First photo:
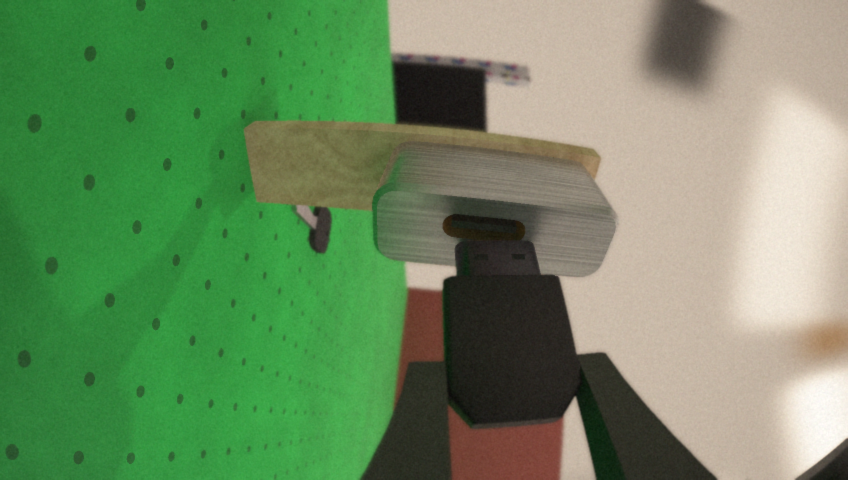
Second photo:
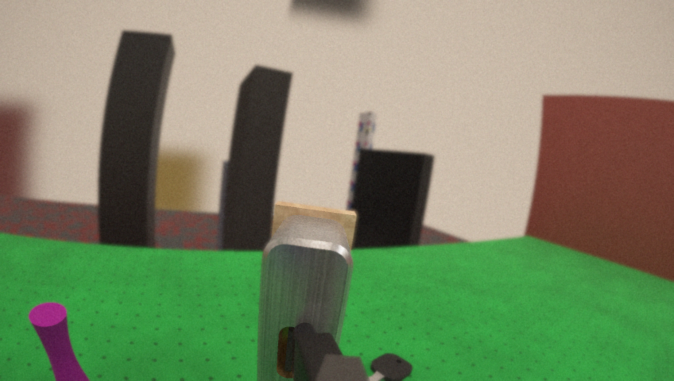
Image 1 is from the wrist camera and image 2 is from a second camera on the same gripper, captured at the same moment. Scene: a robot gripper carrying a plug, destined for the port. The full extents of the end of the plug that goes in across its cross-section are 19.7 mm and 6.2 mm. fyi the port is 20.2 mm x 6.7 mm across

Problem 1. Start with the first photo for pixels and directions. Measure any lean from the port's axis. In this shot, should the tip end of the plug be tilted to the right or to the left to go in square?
It should be tilted to the right.
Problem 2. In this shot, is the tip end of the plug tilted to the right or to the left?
It's tilted to the left.
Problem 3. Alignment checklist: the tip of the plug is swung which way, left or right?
left
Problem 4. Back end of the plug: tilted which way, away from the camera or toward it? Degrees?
Away from the camera, 15°
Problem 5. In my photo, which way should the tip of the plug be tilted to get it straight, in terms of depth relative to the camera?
Away from the camera
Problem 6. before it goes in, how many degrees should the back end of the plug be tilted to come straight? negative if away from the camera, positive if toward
+15°
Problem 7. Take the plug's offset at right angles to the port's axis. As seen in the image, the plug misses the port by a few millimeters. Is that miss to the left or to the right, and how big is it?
To the right, 2.0 mm
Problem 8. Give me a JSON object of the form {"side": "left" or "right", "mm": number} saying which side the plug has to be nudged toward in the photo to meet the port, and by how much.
{"side": "left", "mm": 2.0}
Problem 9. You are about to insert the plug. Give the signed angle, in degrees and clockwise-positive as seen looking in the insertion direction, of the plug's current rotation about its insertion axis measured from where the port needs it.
-3°
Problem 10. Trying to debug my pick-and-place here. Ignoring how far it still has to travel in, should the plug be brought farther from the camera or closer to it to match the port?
Closer
